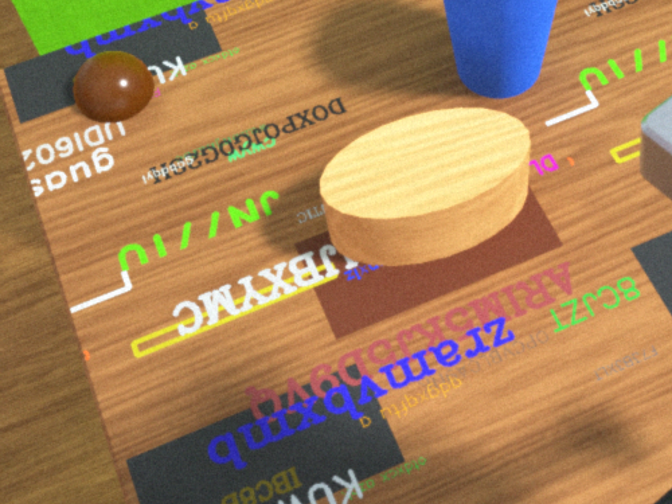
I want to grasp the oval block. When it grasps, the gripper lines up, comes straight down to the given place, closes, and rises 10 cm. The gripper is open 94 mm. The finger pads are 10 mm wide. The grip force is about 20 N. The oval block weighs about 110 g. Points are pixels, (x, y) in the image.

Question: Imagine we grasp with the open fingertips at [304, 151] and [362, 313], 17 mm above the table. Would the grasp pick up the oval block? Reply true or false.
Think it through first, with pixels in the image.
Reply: Way in: clear.
The fingers overlap it by 28 mm from their tips.
They meet a corner or a slope.
That's too steep for friction to hold.
Answer: false
